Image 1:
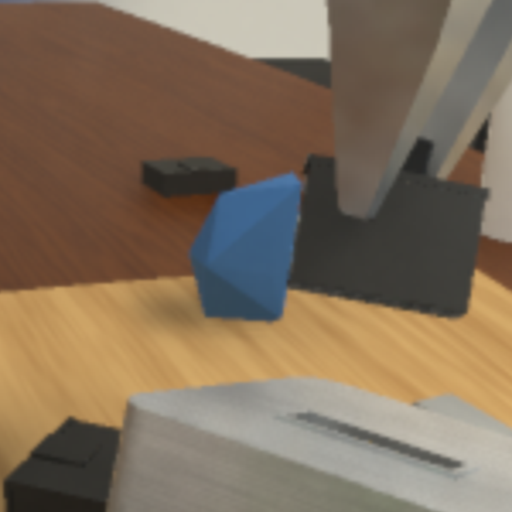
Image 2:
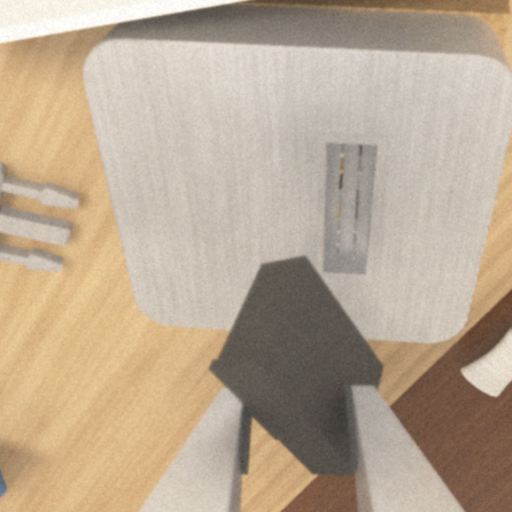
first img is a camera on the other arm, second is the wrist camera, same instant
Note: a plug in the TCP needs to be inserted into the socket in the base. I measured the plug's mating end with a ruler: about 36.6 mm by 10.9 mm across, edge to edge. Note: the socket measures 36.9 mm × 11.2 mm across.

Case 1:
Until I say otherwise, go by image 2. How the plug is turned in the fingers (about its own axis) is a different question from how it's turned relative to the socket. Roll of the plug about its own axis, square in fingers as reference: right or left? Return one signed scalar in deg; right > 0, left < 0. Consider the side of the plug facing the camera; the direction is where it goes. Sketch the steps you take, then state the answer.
Across its leading end, its midline runs from (305, 319) to (348, 314)
Square in the fingers, that would run from (302, 311) to (351, 322)
So it's rolled about 31° left
Answer: -31
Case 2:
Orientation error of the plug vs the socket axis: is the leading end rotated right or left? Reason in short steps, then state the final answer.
Leading end at (326, 316)
20 mm back along its center line: (299, 395)
If it were straight, that would be at (319, 388)
The difference has a component of 19.6 px left
At about 5.18 px/mm, that's 19.6 / 5.18 = 3.8 mm
Its rear end leans asin(3.8 / 20) = 11° that way, so its leading end points right
Answer: Right
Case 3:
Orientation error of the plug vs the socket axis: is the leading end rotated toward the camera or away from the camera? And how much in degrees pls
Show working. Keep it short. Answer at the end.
Leading end at (326, 316)
20 mm back along its center line: (299, 395)
If it were straight, that would be at (319, 388)
The difference has a component of 11.2 px away from the camera
At about 3.36 px/mm, that's 11.2 / 3.36 = 3.3 mm
Its rear end leans asin(3.3 / 20) = 9° that way, so its leading end points toward the camera
Answer: Toward, 9°
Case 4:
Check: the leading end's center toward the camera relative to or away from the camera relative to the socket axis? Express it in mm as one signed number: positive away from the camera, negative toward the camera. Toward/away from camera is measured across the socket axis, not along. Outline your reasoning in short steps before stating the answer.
Image 2: leading end at (326, 316), socket at (347, 213)
Image 1: leading end at (375, 300), socket at (377, 439)
Let g be the gap along the axis, d the offset away from image 2's camera, and s the offset to the right in image 2
s ≈ -2.8 mm
In image 2 it looks 22.4 mm out along the axis: 0.56 g + 0.83 d + 0.01 s = 22.4
In image 1 it looks 27.6 mm out along the axis: 0.98 g + 0.07 d - 0.18 s = 27.6
Solving: g = 27.0 mm, d = 8.8 mm
Answer: +8.8
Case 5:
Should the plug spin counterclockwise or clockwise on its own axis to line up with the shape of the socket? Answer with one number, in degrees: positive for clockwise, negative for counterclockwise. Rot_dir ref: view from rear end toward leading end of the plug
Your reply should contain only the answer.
+29
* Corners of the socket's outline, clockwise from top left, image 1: (286, 415), (310, 411), (468, 464), (450, 470)
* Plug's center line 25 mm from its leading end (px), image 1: (394, 185)
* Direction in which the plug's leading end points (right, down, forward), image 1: [-0.17, 0.99, 0.05]
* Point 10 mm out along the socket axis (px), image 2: (346, 238)
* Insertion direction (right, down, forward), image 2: [0.07, -0.64, 0.77]
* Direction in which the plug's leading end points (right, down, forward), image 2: [0.27, -0.73, 0.63]
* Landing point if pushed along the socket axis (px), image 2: (333, 242)
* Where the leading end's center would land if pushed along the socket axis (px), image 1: (345, 425)
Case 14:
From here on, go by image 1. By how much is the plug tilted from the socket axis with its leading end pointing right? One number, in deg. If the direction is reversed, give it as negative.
+4
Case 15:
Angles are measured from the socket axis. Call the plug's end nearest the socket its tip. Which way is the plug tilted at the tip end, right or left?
Right
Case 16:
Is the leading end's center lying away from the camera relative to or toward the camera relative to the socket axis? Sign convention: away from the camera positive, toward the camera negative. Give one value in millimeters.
+6.1
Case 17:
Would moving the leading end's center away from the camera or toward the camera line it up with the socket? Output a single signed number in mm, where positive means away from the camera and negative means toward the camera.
-6.1
